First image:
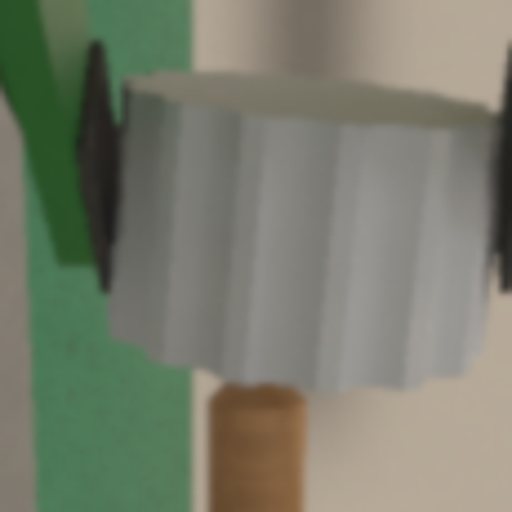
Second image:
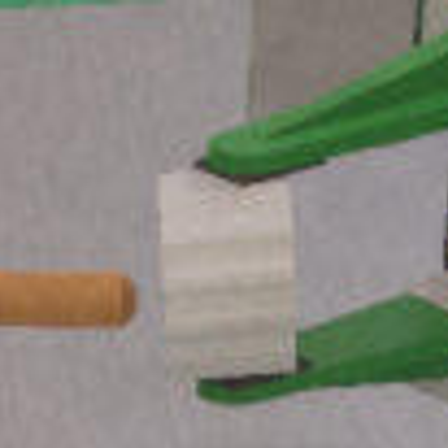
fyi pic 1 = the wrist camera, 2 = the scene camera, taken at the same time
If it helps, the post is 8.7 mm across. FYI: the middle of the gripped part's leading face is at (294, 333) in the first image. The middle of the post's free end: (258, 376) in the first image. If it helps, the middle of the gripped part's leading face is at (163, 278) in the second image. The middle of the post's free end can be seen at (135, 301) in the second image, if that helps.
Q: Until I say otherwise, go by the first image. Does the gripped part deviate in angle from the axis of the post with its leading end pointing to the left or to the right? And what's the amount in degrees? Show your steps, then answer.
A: Leading end at (294, 333)
20 mm back along its center line: (316, 101)
If it were straight, that would be at (299, 98)
The difference has a component of 16.6 px to the right
At about 12.01 px/mm, that's 16.6 / 12.01 = 1.4 mm
Its rear end leans asin(1.4 / 20) = 4° that way, so its leading end points to the left
Answer: 4° left

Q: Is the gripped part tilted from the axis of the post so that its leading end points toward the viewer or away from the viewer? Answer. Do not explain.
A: Away

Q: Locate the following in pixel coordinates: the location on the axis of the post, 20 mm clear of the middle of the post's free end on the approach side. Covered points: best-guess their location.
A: (262, 147)

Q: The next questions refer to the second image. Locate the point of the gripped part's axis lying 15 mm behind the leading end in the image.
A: (256, 270)

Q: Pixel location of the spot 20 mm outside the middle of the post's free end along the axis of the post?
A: (260, 303)

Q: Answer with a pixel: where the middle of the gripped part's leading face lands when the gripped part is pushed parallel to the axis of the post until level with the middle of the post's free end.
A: (136, 278)

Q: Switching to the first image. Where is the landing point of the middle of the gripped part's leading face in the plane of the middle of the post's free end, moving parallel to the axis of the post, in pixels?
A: (293, 381)

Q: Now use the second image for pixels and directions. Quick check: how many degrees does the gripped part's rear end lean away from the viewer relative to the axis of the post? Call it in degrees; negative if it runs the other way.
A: +4

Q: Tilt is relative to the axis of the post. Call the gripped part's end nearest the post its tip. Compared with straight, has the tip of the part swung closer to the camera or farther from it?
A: closer
